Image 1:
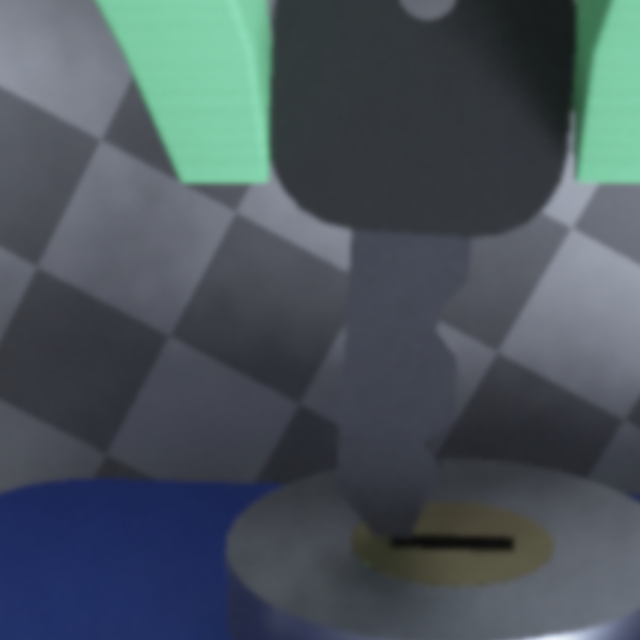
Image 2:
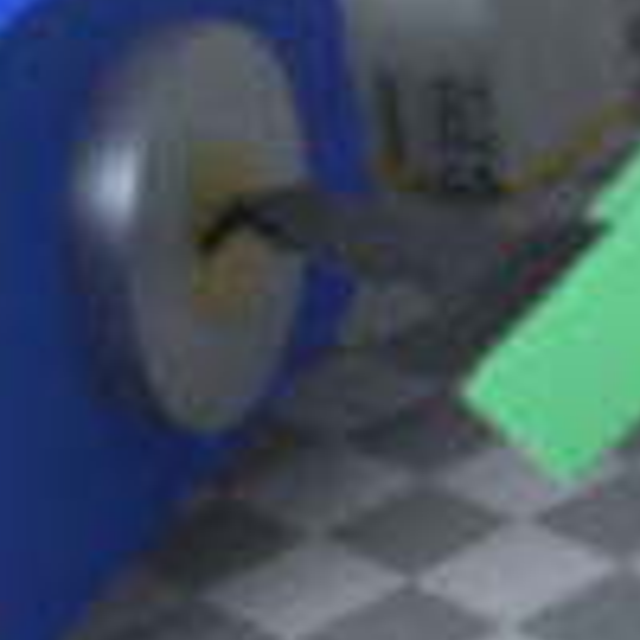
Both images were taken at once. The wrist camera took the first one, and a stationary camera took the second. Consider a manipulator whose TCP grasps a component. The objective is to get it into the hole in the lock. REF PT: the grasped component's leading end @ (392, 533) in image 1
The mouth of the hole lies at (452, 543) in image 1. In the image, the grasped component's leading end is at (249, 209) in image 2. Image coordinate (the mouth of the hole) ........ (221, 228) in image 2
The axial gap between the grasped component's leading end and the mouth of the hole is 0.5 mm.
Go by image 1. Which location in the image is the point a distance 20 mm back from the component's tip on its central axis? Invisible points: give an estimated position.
(411, 247)

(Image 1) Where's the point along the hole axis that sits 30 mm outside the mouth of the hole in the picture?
(463, 119)

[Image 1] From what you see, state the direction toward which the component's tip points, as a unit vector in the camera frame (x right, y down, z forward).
[-0.06, 0.98, 0.17]

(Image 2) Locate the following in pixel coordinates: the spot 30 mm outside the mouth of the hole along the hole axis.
(584, 248)

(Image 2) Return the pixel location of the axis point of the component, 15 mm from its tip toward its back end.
(424, 260)

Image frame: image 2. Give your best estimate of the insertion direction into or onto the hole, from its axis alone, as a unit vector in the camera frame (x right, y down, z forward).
[-0.94, -0.06, 0.33]

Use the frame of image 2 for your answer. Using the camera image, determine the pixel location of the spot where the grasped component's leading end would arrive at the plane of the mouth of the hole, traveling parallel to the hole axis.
(243, 209)

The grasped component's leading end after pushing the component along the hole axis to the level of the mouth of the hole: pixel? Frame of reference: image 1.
(392, 539)

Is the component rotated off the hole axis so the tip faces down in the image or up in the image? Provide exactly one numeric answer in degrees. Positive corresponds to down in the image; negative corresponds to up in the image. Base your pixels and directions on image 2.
-12

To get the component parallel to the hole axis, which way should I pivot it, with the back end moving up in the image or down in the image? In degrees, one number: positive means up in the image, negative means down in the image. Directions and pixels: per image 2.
12

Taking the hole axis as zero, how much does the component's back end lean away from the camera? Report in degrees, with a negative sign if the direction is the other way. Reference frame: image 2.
3

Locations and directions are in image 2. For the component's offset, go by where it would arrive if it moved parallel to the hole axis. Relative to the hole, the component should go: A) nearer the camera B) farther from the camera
A

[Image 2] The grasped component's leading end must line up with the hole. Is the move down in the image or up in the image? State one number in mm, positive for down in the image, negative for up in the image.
1.6

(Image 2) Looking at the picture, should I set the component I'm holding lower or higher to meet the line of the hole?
lower

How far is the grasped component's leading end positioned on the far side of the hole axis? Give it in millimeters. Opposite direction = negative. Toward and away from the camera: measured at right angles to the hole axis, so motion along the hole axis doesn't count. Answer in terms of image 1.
0.4
